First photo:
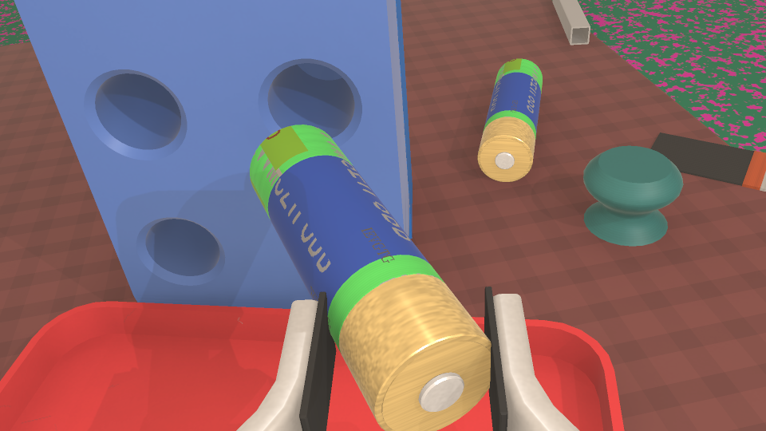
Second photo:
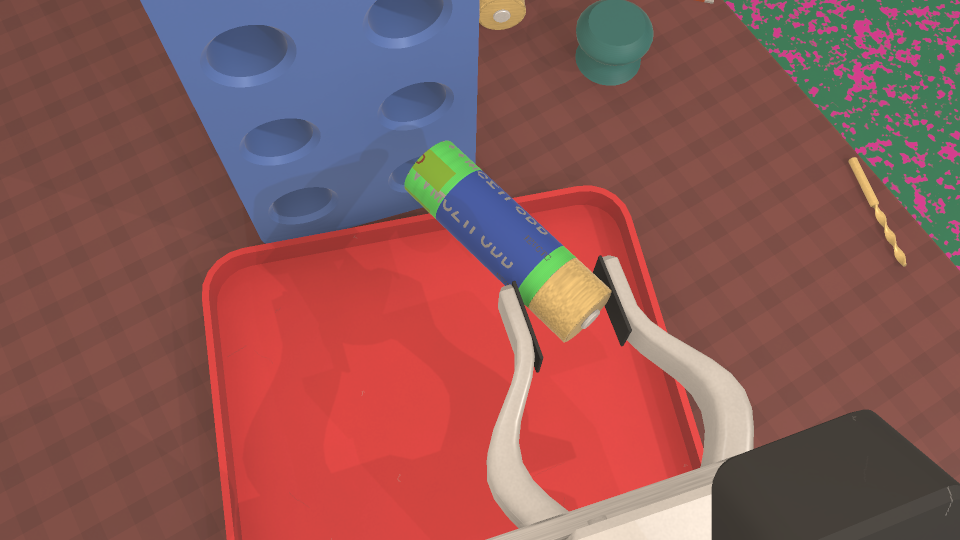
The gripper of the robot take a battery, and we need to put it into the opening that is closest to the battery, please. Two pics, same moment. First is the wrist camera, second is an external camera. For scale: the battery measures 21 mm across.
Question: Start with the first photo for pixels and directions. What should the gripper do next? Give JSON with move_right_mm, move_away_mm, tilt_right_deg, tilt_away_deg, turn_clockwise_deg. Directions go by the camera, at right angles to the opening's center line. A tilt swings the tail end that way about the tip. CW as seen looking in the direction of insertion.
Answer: {"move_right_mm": 0.0, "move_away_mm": -5.1, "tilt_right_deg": -25, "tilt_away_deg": 9, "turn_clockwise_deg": 0}
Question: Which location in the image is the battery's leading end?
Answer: x=294, y=166
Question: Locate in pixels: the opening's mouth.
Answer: x=310, y=107
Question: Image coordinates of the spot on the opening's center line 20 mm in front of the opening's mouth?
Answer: x=298, y=150
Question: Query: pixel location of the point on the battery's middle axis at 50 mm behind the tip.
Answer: x=385, y=305
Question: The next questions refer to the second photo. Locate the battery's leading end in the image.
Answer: x=428, y=165
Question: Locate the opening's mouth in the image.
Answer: x=415, y=107
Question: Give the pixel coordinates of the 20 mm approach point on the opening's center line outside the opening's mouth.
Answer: x=434, y=159
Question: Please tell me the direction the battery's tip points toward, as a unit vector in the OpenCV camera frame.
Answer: [-0.70, -0.67, 0.24]
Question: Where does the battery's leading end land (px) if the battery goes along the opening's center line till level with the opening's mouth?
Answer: x=411, y=116
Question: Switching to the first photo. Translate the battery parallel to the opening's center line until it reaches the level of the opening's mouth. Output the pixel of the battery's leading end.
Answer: x=305, y=125
